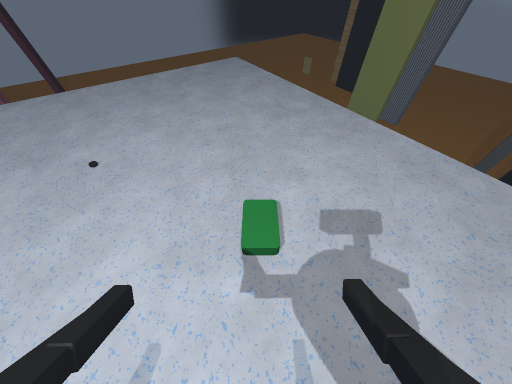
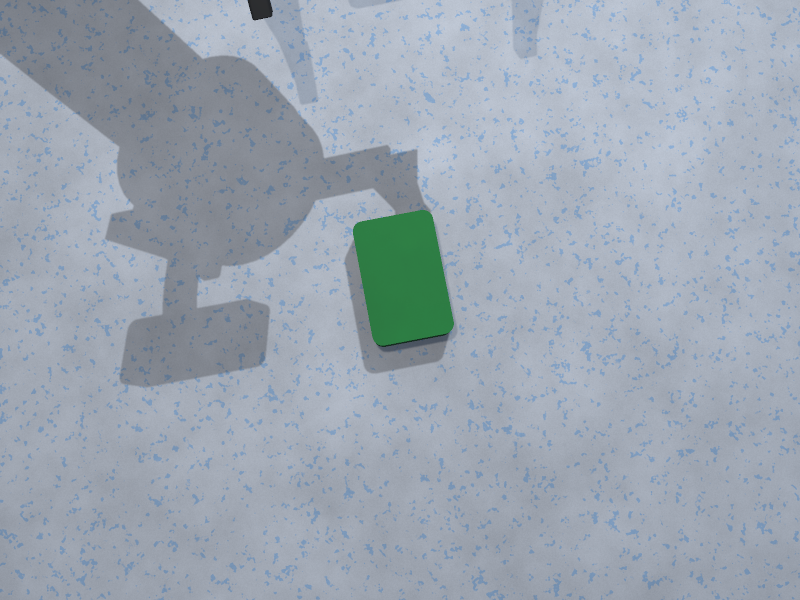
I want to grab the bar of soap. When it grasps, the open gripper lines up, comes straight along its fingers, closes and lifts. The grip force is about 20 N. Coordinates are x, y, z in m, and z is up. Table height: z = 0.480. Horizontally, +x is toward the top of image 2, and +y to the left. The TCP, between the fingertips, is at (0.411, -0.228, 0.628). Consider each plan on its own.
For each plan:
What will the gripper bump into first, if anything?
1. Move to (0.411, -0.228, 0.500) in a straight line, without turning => Nothing
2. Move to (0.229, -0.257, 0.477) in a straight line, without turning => The table
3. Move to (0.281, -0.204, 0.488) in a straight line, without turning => The bar of soap
